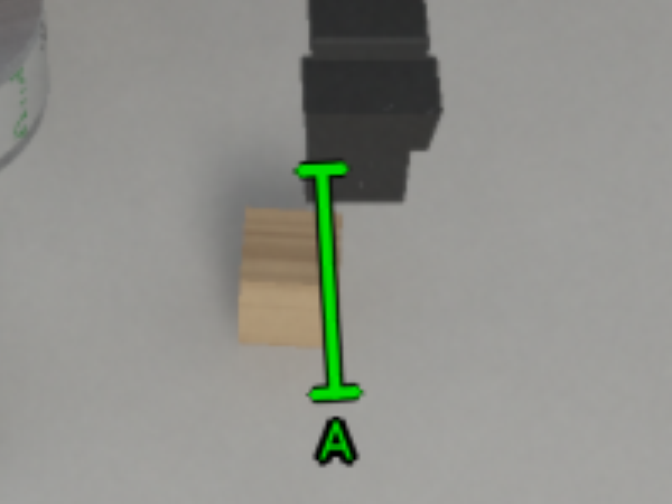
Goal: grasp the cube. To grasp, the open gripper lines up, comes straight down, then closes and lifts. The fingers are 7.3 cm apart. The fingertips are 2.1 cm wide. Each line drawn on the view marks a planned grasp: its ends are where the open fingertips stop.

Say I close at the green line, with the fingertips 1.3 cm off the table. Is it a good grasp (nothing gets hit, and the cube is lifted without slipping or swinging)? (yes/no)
yes
